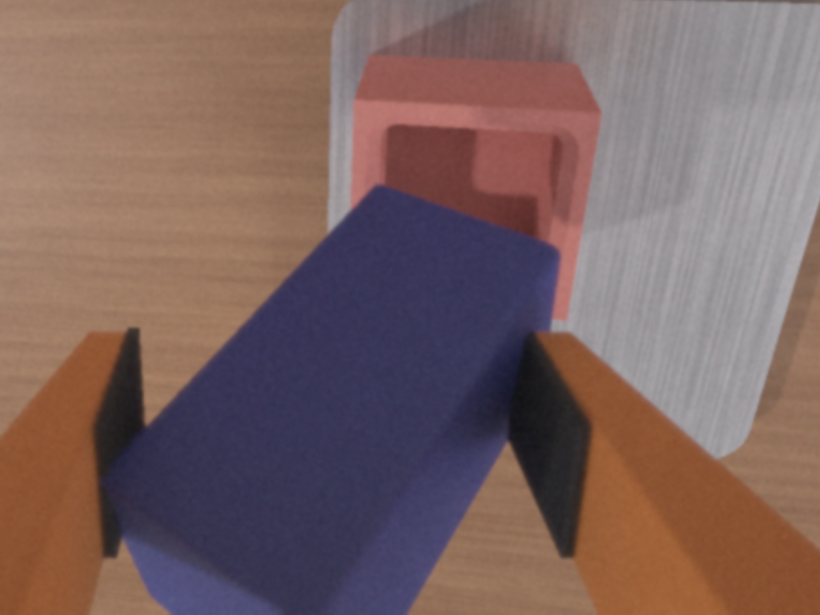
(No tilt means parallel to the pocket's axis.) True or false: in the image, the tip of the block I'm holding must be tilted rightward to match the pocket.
False
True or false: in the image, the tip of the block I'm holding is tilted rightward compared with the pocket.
True
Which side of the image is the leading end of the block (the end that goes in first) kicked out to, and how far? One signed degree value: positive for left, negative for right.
-28°
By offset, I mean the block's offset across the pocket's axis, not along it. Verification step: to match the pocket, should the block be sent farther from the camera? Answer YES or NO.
YES
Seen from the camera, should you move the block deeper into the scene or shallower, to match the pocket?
Deeper
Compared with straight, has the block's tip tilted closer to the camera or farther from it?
Closer to the camera.
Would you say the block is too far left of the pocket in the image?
Yes
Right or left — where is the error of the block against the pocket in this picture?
Left
